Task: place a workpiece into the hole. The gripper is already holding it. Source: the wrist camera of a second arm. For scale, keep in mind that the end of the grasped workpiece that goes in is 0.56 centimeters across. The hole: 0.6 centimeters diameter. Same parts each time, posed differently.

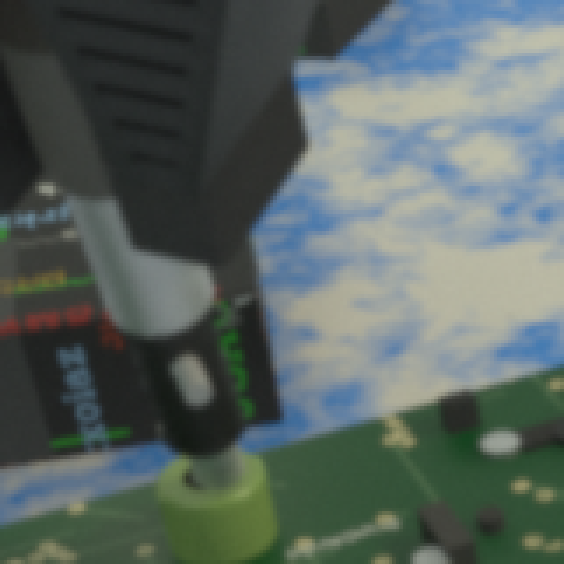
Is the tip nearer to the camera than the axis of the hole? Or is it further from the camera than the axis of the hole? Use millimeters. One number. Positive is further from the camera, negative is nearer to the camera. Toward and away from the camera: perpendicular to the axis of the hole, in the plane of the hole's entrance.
-2.9

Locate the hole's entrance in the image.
(208, 475)

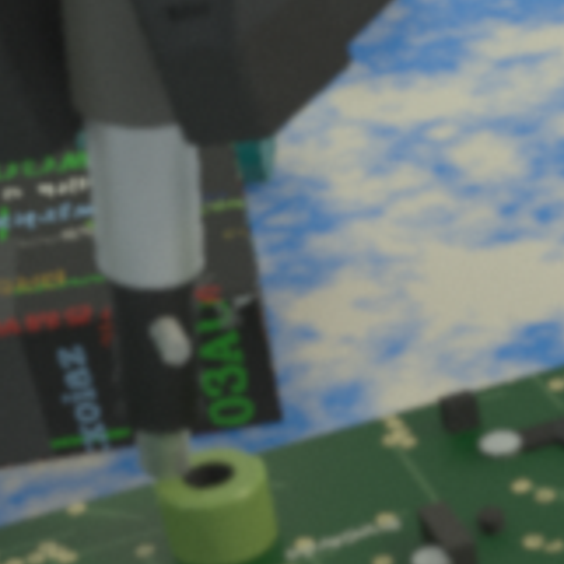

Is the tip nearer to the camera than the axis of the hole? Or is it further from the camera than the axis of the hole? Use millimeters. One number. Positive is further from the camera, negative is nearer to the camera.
2.3

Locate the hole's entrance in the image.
(208, 475)

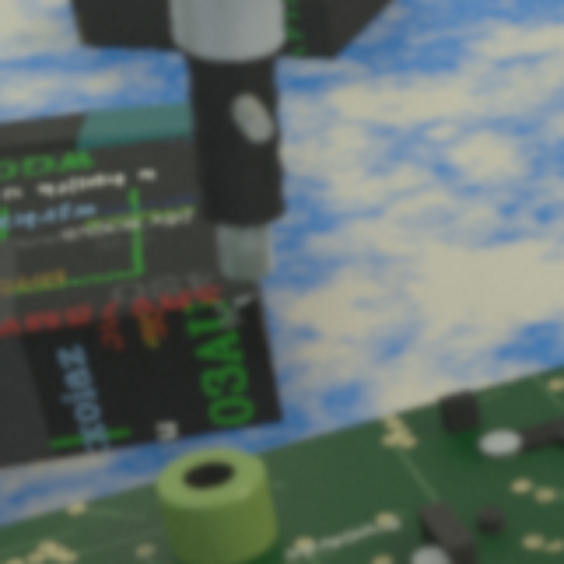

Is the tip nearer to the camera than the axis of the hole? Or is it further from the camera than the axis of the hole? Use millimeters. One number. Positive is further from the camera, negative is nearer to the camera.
4.8

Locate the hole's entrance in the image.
(208, 475)

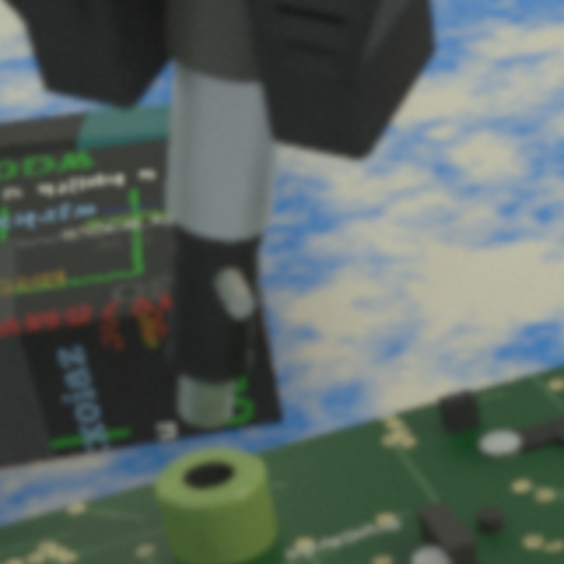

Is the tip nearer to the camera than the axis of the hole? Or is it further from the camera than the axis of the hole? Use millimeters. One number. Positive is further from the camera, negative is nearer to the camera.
1.7

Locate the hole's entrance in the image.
(208, 475)

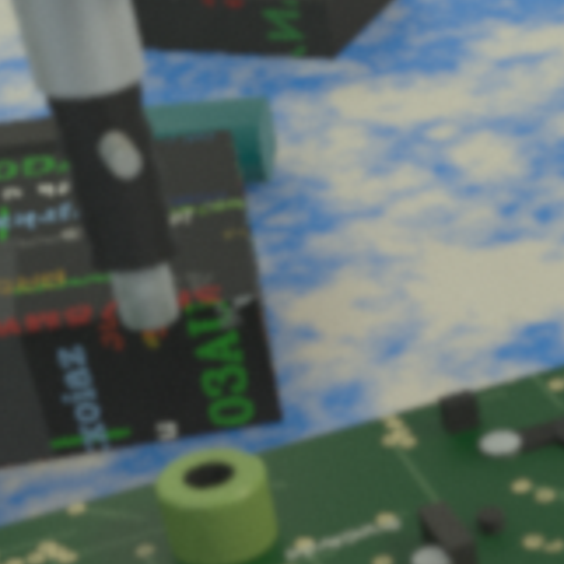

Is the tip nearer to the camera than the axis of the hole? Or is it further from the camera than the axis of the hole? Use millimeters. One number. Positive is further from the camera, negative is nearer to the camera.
-2.4

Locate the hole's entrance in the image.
(208, 475)

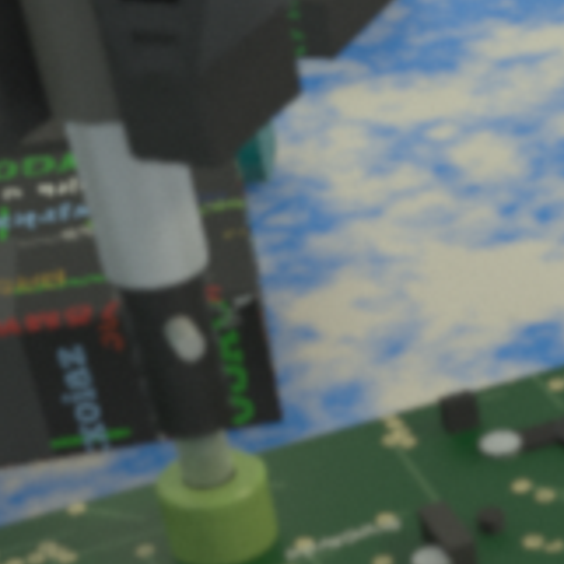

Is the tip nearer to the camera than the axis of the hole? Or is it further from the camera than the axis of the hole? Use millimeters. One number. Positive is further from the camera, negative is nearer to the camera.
0.0

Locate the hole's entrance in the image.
(208, 475)

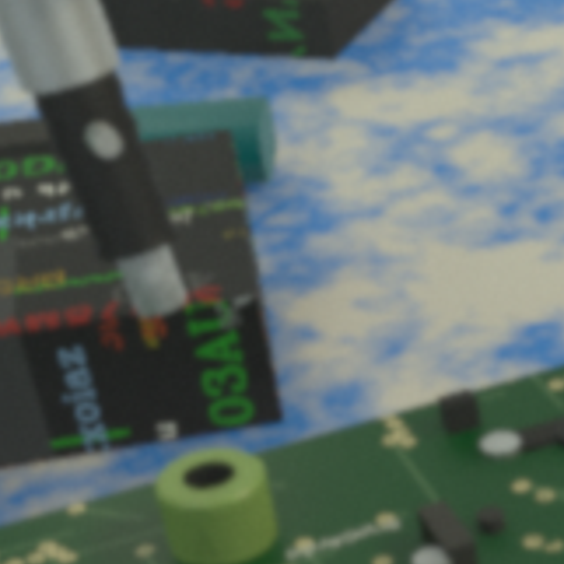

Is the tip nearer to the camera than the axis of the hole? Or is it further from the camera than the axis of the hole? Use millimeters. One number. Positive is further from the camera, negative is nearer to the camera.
9.5

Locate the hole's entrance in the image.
(208, 475)

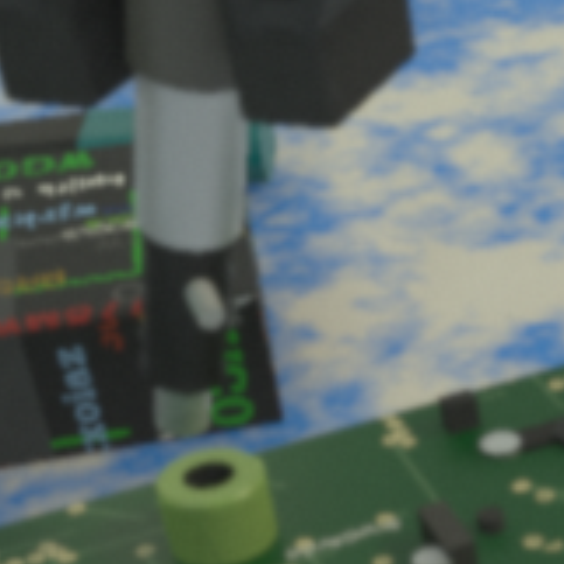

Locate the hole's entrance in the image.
(208, 475)
